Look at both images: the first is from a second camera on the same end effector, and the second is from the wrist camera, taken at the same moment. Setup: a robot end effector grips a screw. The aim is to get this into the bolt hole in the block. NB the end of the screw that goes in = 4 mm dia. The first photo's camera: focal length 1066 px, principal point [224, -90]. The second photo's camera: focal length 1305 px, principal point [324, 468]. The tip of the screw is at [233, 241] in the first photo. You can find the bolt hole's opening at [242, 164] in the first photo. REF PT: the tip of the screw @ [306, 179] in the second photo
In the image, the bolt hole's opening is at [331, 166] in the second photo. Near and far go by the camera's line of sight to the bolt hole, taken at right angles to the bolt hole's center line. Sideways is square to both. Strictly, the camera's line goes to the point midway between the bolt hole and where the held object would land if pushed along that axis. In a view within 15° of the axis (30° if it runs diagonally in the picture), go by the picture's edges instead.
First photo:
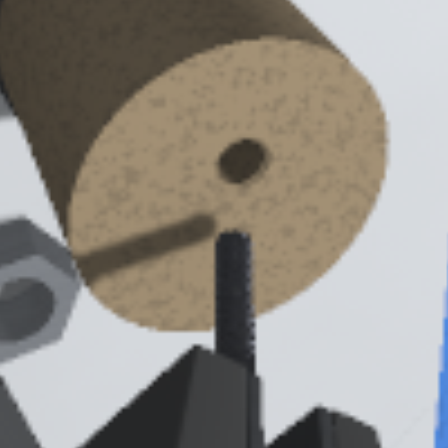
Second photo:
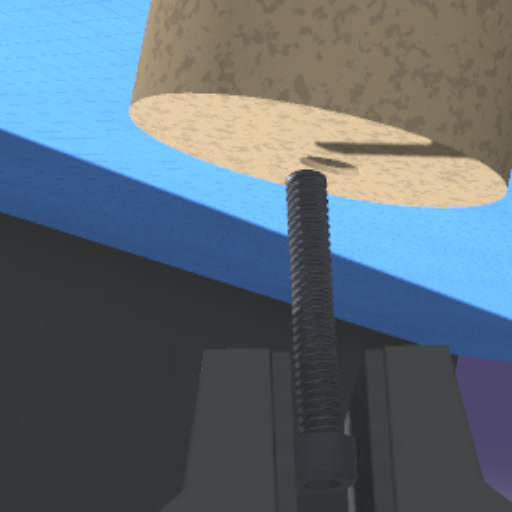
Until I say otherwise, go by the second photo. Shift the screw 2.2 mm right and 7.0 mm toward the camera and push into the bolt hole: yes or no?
No. That move goes the wrong way. Tilt the screw's tail end 13 degrees left and 19 degrees away from the camera, pivoting on its tip. Shift the screw 2.2 mm right and 7.0 mm away from the camera. Then guide it straight in.
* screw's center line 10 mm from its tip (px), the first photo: [234, 321]
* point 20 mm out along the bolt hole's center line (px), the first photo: [327, 291]
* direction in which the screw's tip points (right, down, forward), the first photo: [0.00, -0.51, 0.86]
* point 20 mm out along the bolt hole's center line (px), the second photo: [291, 364]
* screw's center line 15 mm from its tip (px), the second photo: [314, 327]
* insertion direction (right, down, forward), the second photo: [0.20, -0.98, -0.02]
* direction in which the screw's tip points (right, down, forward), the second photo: [-0.05, -0.96, 0.29]
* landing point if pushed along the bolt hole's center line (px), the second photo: [312, 146]
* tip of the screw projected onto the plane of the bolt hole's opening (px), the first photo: [222, 223]
